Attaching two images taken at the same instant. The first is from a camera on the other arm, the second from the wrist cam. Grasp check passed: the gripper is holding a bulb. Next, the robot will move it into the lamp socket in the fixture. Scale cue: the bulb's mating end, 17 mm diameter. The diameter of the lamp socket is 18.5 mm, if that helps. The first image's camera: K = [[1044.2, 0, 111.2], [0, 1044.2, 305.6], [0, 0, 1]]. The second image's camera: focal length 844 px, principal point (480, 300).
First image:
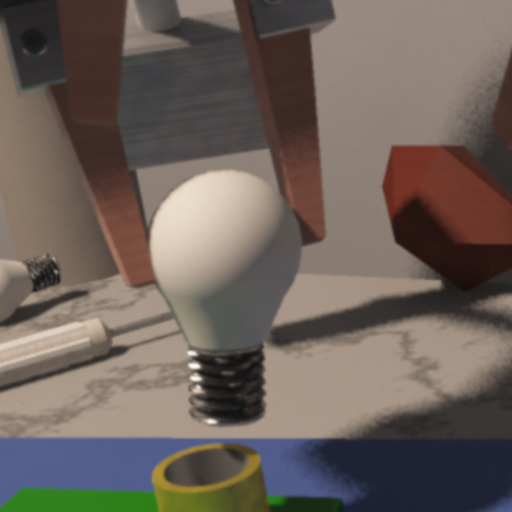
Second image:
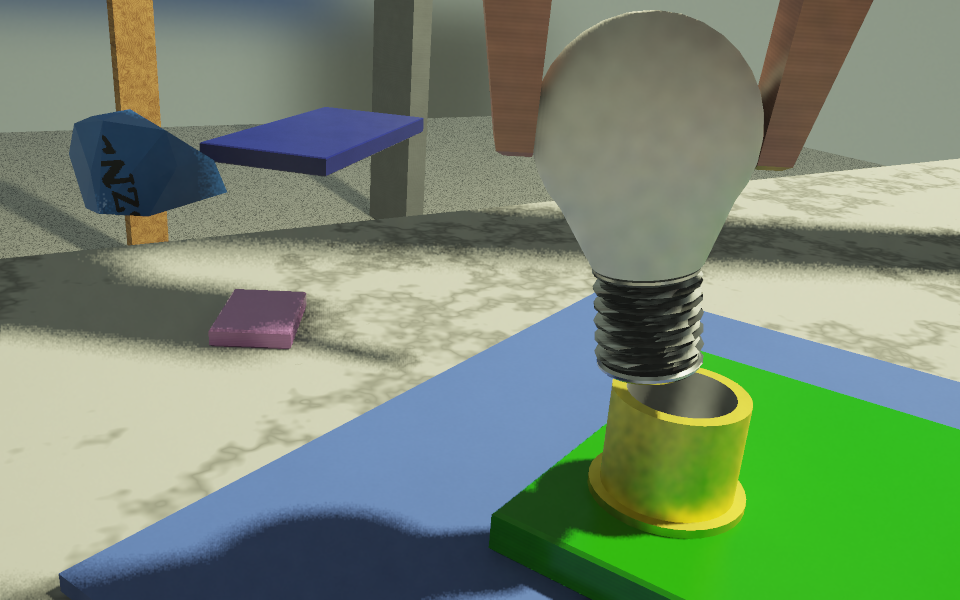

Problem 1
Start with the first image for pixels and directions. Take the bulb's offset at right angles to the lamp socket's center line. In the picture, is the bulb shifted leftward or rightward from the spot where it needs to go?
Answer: It's shifted rightward.
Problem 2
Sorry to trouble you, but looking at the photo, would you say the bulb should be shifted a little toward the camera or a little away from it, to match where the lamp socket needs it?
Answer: toward
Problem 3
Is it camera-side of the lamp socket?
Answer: No.
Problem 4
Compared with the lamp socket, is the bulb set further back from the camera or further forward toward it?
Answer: Further back
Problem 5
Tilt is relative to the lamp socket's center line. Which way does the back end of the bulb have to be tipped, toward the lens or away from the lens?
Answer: Toward the lens
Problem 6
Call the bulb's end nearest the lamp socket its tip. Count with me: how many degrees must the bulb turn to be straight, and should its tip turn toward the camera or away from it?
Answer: 2 degrees, away from the camera.
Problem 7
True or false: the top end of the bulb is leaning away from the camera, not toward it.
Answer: True
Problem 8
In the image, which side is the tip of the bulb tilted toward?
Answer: Left
